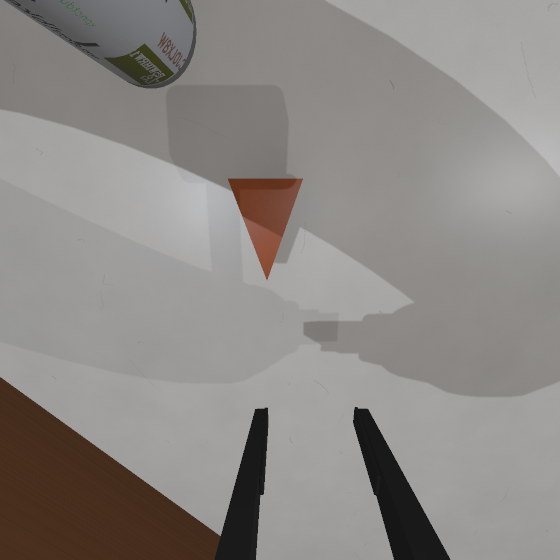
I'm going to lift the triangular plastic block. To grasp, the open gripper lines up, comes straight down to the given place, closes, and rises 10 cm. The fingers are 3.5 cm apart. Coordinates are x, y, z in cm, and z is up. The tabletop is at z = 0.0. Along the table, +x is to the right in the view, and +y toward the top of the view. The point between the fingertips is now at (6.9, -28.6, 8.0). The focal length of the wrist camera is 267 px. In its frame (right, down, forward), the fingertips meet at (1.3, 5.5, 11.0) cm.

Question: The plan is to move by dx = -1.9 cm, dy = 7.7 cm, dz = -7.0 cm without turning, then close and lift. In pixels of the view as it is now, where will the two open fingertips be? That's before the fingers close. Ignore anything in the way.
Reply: (238, 209) and (300, 208)

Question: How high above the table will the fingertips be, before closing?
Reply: 1.0 cm

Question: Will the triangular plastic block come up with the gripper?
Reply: Yes
